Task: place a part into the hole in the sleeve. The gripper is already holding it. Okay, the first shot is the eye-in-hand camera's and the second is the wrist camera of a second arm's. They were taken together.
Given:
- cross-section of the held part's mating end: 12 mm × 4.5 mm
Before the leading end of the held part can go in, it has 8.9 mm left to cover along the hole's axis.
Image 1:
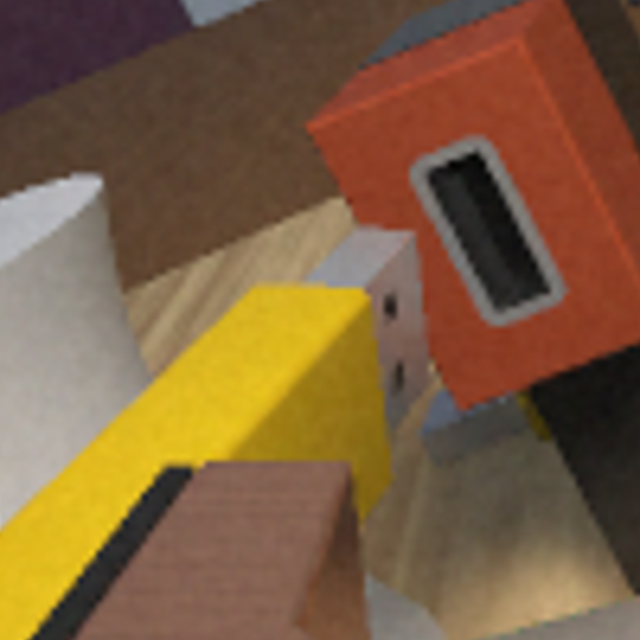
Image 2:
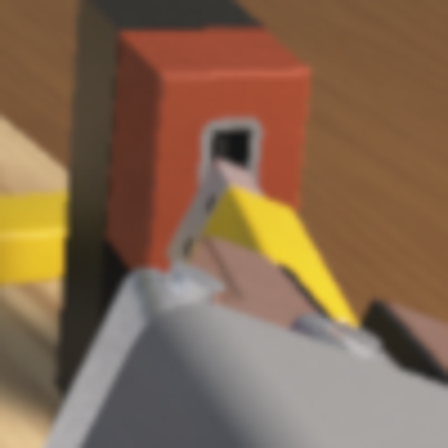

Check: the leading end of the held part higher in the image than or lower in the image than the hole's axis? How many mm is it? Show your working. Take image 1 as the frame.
Tip at (394, 305), hole at (488, 232)
Gap along the axis ≈ 8.9 mm
Pushed straight in, it lands at (424, 260)
Its miss has a component of 27.4 px toward the bottom of the picture
Scale that way ≈ 12.56 px/mm
Offset = 27.4 / 12.56 = 2.2 mm
So: Lower, 2.2 mm

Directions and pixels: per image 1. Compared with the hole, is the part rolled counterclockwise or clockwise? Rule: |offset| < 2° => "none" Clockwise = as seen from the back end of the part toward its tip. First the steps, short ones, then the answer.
Across its tip, its midline runs from (363, 303) to (424, 306)
Matched to the hole, that would run from (367, 314) to (421, 295)
So it's rolled about 22° clockwise
So: Clockwise

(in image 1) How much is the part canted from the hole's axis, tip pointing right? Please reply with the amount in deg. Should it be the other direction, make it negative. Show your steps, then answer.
Tip at (394, 305)
10 mm back along its center line: (337, 370)
If it were straight, that would be at (355, 363)
The difference has a component of 19.0 px left
At about 15.15 px/mm, that's 19.0 / 15.15 = 1.3 mm
Its back end leans asin(1.3 / 10) = 7° that way, so its tip points right
So: 7

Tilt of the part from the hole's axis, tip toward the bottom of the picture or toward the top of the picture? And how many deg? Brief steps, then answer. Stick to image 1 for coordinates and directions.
Tip at (394, 305)
10 mm back along its center line: (337, 370)
If it were straight, that would be at (355, 363)
The difference has a component of 7.7 px toward the bottom of the picture
At about 13.96 px/mm, that's 7.7 / 13.96 = 0.6 mm
Its back end leans asin(0.6 / 10) = 3° that way, so its tip points toward the top of the picture
So: Up, 3°
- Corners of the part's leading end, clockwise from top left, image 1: (354, 226), (416, 228), (433, 382), (372, 379)
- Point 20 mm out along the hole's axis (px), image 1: (423, 339)
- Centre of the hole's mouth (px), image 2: (228, 180)
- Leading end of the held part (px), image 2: (207, 212)
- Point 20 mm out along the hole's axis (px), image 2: (290, 249)
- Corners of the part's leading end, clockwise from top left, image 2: (214, 157), (251, 172), (201, 267), (164, 252)
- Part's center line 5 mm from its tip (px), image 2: (216, 230)
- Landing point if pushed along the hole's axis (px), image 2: (182, 183)
